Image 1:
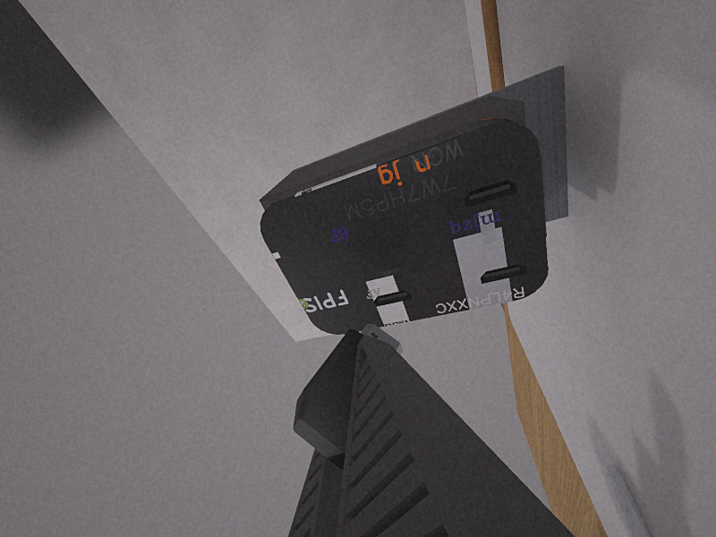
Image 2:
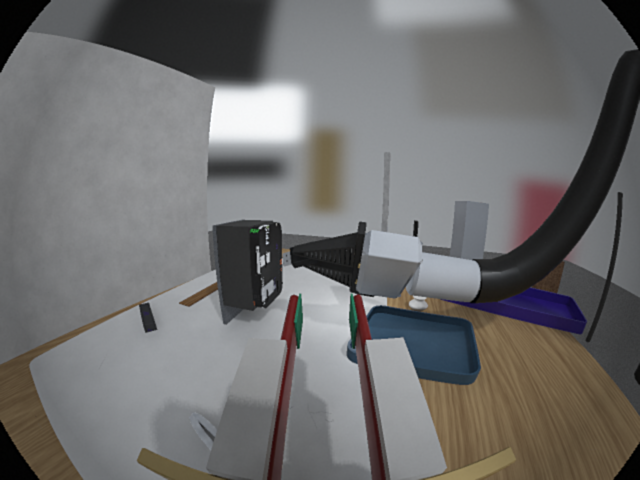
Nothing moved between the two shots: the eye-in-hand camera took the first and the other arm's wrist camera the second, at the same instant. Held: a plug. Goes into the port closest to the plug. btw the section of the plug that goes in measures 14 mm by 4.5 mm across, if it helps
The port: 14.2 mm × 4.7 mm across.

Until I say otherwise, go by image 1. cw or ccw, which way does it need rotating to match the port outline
ccw
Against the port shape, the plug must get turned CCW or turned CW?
CCW
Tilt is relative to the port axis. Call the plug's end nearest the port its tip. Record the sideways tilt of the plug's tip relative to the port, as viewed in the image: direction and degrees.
Right, 19°
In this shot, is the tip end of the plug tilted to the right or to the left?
It's tilted to the right.
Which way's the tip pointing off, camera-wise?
Away from the camera.
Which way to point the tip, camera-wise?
Toward the camera.
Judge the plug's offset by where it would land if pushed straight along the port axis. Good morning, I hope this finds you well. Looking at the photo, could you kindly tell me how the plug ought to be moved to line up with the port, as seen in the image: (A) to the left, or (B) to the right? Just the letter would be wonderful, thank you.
B
